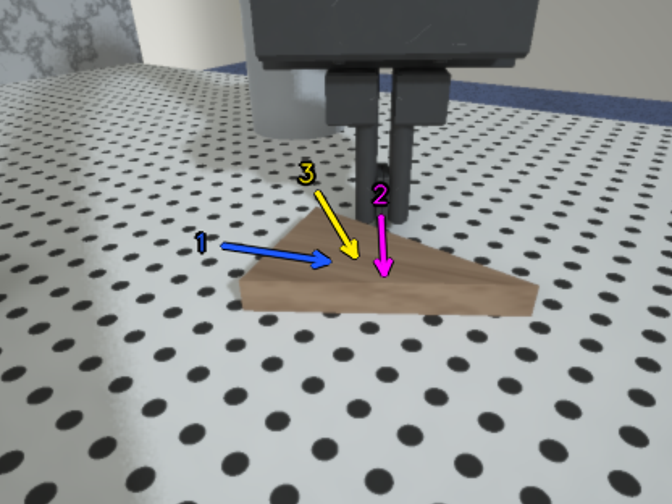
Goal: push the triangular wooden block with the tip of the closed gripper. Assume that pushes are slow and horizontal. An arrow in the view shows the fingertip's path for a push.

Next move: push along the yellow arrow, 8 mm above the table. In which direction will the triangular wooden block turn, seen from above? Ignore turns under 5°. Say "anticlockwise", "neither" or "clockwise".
anticlockwise
